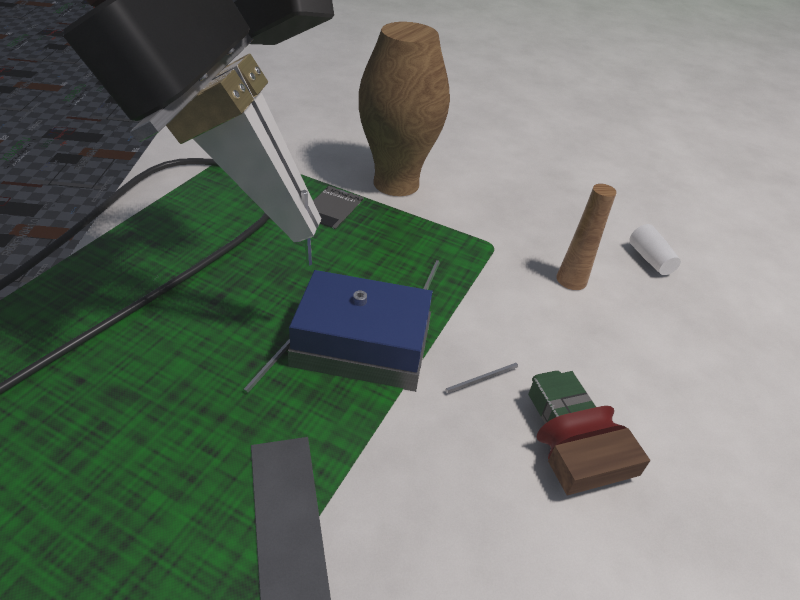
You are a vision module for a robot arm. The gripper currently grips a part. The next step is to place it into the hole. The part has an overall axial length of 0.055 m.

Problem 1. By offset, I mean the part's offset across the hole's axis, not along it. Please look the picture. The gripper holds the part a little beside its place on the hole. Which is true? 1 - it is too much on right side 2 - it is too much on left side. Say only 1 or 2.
2
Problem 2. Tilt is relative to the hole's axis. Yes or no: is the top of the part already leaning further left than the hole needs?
yes
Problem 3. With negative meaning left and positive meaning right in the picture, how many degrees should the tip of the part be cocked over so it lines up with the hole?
-1.5°
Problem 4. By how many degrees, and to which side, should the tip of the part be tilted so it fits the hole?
1.5° to the left
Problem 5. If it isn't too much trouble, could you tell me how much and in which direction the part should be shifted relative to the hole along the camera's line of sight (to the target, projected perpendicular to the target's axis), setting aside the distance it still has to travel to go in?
11.2 mm toward the camera
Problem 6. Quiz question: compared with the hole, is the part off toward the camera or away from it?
Away from it
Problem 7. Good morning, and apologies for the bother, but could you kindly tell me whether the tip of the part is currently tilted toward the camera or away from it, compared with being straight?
Away
